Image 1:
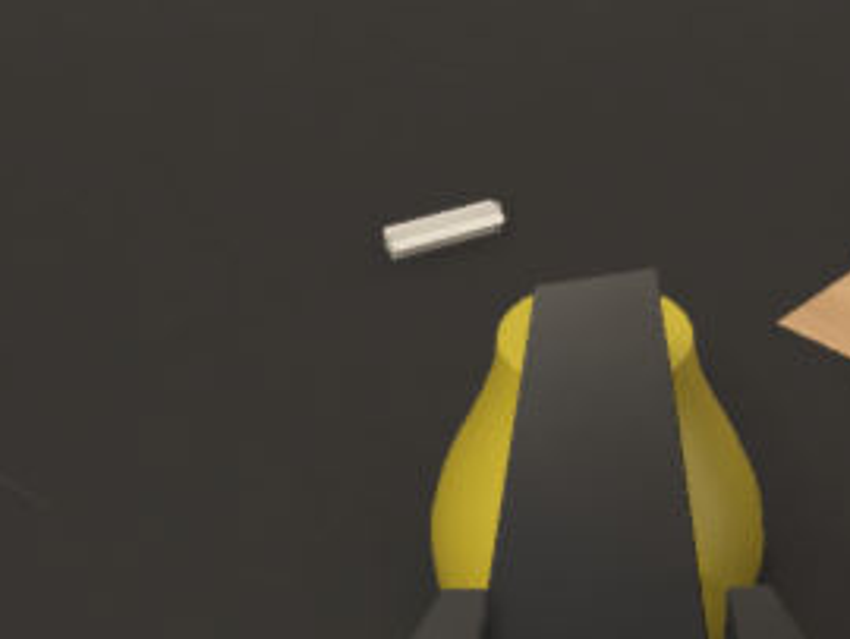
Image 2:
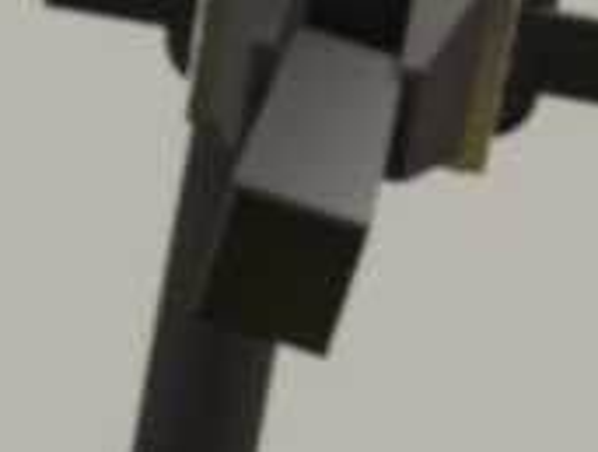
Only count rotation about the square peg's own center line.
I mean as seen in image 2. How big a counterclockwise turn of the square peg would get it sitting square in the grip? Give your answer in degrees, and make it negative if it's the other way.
8
